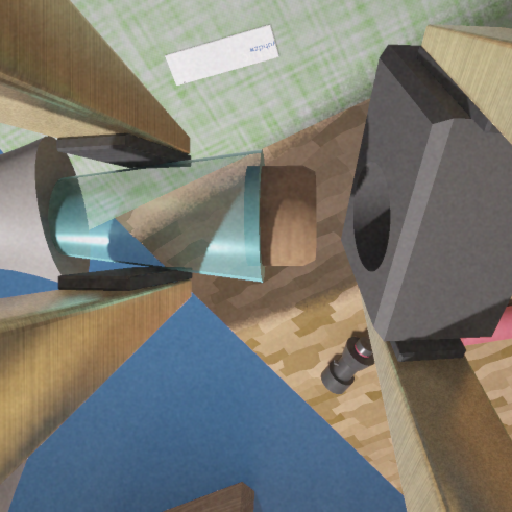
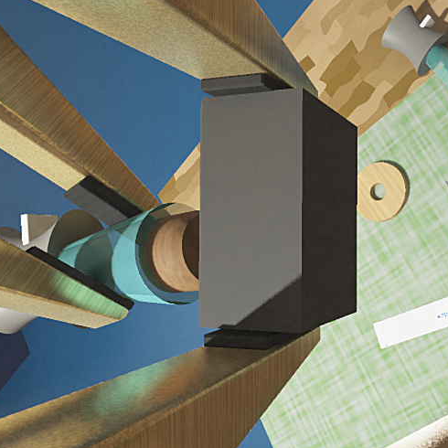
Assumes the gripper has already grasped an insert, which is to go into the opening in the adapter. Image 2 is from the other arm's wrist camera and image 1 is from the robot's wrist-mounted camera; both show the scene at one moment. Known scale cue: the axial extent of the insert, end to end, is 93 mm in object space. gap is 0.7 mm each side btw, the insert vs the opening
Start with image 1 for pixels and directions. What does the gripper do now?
Tilt the insert's rear end 11° toward the camera, pivoting on its tip. Shift the insert 4.2 mm toward the camera. Then push it straight in.
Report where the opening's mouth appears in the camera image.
[370, 216]
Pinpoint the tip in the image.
[314, 215]
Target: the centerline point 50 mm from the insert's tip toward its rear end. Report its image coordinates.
[76, 216]
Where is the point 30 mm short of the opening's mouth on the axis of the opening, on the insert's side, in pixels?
[220, 217]
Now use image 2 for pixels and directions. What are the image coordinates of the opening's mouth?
[238, 239]
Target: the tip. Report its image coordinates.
[210, 248]
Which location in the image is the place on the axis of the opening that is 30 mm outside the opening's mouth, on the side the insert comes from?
[137, 240]
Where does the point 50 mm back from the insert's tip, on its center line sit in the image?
[87, 267]
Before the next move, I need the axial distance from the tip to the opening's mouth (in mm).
10.3 mm
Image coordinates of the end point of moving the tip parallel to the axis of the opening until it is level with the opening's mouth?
[246, 248]
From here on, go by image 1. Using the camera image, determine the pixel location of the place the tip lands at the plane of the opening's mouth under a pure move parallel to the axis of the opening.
[363, 215]
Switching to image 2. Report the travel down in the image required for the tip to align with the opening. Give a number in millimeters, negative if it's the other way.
-2.2
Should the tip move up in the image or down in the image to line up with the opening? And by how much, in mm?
Up, 2.2 mm
